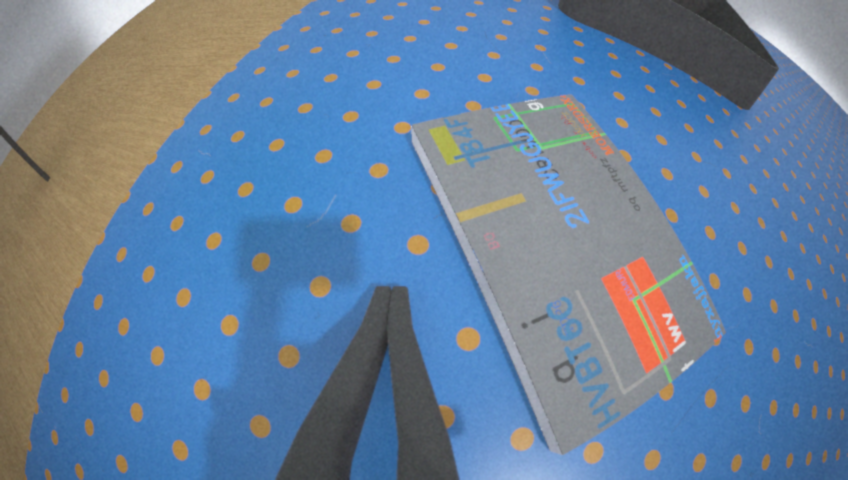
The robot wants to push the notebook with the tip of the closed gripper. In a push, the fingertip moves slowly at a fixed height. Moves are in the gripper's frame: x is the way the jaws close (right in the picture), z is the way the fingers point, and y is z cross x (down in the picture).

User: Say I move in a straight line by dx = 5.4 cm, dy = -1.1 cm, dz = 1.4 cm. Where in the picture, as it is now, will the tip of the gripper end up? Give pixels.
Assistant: [534, 252]

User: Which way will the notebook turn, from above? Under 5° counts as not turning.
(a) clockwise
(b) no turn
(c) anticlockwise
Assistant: b

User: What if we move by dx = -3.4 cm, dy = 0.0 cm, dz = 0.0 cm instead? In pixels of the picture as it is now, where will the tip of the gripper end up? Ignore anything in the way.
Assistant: [300, 297]

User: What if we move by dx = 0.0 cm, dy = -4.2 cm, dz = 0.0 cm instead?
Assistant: [387, 181]
